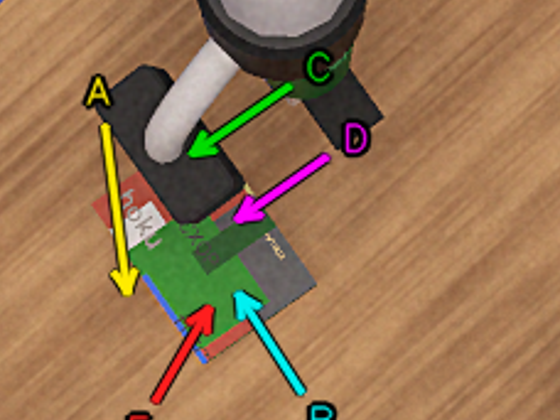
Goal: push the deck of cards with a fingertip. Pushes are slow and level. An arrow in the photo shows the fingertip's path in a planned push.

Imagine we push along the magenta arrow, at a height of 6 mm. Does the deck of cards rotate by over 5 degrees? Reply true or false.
false
